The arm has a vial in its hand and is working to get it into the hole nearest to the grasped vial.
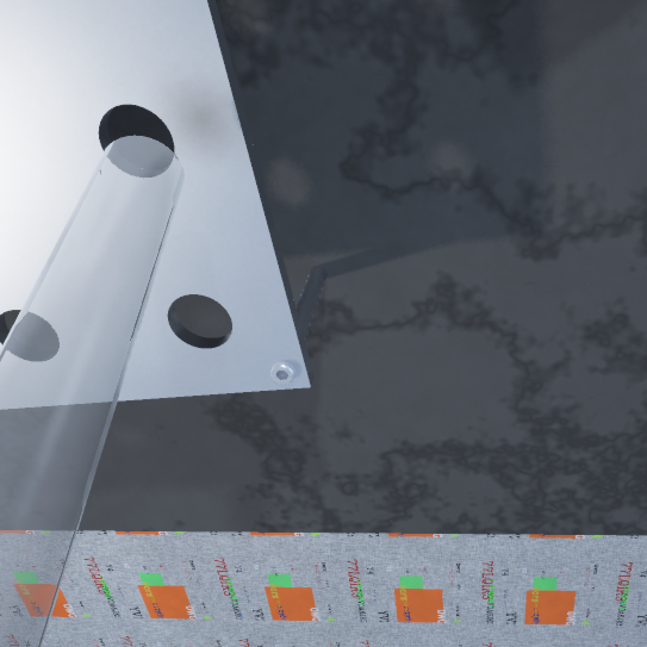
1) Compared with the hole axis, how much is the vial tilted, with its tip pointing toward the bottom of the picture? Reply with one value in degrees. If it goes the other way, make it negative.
-6
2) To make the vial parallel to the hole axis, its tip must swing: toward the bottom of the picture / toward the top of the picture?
Down
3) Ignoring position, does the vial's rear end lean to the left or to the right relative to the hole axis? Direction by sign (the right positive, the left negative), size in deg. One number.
9
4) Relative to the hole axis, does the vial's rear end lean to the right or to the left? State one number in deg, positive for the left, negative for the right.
-9
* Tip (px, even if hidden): (144, 170)
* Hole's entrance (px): (136, 142)
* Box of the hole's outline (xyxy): [98, 104, 174, 177]
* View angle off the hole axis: 30°
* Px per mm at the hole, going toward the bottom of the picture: 5.1
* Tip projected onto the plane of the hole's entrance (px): (172, 142)
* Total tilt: 11°
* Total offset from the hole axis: 7.2 mm
